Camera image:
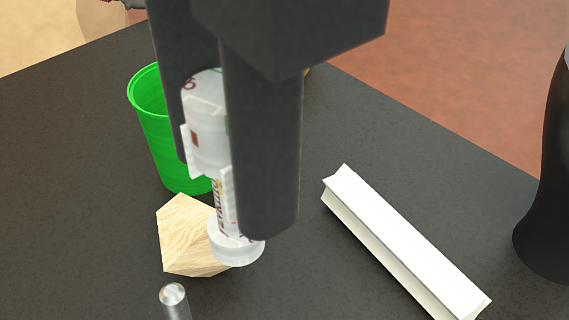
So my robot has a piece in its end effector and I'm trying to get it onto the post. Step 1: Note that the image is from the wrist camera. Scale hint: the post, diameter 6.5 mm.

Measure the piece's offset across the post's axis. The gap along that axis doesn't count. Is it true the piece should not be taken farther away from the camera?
Yes
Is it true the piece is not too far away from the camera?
No
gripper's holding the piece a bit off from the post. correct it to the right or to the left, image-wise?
to the left
